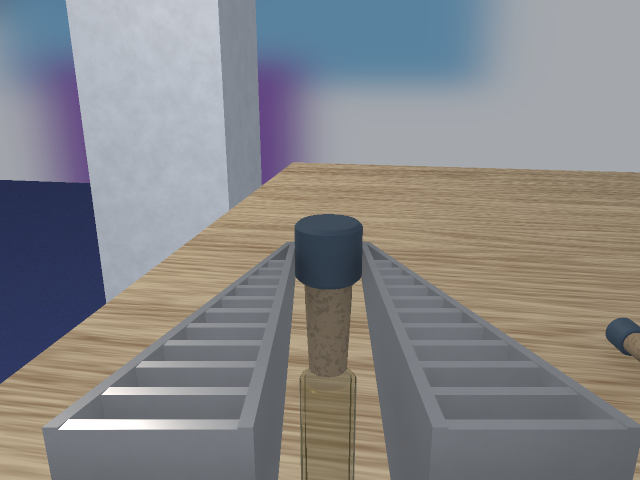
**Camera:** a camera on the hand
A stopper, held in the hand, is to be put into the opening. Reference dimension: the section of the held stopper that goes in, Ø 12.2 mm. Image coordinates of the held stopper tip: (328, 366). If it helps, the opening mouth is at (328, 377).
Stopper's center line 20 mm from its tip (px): (328, 299)
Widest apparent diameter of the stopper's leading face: 38 px
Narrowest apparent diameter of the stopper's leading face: 20 px
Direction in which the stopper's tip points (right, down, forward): [0.00, 0.95, 0.31]
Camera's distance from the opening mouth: 15.0 cm
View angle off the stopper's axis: 58.8 degrees
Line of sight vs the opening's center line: 57.7 degrees
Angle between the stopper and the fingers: 90.0 degrees
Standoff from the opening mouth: 2.5 mm
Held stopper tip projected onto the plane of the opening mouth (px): (327, 374)

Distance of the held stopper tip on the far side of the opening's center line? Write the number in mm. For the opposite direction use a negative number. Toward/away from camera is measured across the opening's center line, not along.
1.3

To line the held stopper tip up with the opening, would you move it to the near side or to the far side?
Near side
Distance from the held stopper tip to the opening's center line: 1.3 mm
